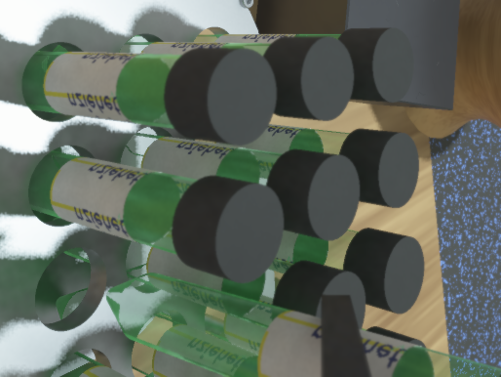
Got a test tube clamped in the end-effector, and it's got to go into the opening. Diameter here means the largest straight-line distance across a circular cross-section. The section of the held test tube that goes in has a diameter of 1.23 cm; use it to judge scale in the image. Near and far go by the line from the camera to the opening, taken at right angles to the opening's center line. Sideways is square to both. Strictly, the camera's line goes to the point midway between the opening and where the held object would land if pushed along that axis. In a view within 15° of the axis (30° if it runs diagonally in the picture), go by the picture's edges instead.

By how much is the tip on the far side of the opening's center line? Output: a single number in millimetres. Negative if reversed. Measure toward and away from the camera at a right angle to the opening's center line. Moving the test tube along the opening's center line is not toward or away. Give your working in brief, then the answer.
Tip at [112, 295], opening at [72, 288]
Gap along the axis ≈ 6.8 mm
Pushed straight in, it lands at [93, 287]
Its miss has a component of 18.5 px farther from the camera
Scale that way ≈ 3.95 px/mm
Offset = 18.5 / 3.95 = 4.7 mm
=> 4.7

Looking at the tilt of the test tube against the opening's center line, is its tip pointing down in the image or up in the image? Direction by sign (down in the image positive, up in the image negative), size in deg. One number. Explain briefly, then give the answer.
Tip at [112, 295]
50 mm back along its center line: [300, 357]
If it were straight, that would be at [300, 372]
The difference has a component of 12.9 px up in the image
At about 7.18 px/mm, that's 12.9 / 7.18 = 1.8 mm
Its tail end leans asin(1.8 / 50) = 2° that way, so its tip points down in the image
=> 2
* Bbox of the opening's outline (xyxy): [34, 247, 106, 331]
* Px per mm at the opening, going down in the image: 5.6
